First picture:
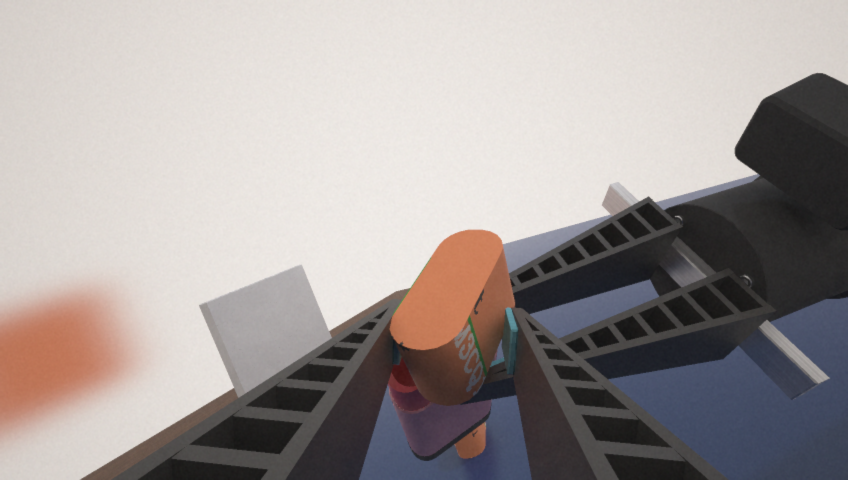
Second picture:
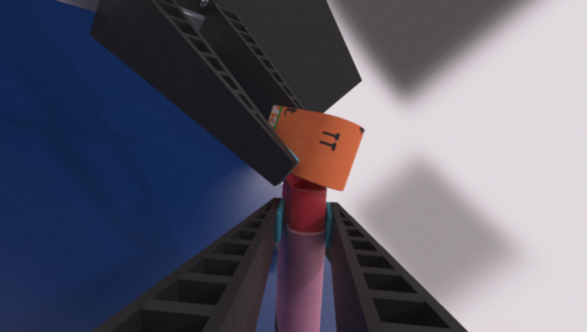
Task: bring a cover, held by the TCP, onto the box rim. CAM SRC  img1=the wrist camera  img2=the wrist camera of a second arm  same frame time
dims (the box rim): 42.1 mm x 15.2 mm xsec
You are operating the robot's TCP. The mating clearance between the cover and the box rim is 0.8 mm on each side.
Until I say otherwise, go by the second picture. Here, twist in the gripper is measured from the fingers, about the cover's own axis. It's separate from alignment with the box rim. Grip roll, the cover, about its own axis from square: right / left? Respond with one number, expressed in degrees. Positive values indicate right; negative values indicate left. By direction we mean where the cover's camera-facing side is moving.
-21.5
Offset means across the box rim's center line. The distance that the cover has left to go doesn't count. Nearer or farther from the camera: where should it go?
farther
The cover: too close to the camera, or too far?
Too close
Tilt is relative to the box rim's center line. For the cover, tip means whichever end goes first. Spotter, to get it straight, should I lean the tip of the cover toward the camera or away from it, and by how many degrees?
Away from the camera, 5.7°
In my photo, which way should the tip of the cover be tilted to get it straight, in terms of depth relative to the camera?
Away from the camera
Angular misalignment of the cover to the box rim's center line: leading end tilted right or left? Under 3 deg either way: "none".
Left
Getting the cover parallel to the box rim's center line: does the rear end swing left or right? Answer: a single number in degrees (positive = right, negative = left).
-15.8
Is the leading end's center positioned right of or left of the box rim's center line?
Left
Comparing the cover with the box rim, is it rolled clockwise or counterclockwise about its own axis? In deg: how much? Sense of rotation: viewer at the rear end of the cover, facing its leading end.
Counterclockwise, 32.0 deg
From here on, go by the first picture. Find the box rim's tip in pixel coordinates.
[441, 346]
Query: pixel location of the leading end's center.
[468, 338]
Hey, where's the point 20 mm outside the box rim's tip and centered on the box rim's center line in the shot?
[438, 315]
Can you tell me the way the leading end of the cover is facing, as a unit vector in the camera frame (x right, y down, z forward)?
[0.27, 0.77, 0.58]
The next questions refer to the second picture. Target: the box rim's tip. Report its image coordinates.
[302, 180]
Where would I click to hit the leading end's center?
[296, 173]
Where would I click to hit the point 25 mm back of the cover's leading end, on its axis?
[314, 118]
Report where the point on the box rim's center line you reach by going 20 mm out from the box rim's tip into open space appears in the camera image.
[305, 137]
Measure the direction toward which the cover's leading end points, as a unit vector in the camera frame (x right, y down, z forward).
[-0.32, 0.95, 0.05]
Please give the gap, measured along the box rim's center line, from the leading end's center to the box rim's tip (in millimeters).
4.7 mm
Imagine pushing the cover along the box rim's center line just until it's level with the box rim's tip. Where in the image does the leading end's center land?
[295, 183]
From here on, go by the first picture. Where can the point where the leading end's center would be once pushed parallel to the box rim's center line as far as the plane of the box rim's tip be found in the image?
[468, 344]
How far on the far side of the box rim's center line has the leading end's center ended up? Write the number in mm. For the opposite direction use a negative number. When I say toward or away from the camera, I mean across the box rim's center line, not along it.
0.0
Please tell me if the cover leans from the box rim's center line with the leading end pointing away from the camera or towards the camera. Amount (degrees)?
Towards, 12.8 deg
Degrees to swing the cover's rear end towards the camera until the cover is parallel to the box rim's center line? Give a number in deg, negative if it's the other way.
12.8
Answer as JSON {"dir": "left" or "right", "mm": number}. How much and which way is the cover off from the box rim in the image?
{"dir": "right", "mm": 8.6}
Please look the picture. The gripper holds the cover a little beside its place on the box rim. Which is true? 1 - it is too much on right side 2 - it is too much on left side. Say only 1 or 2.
1
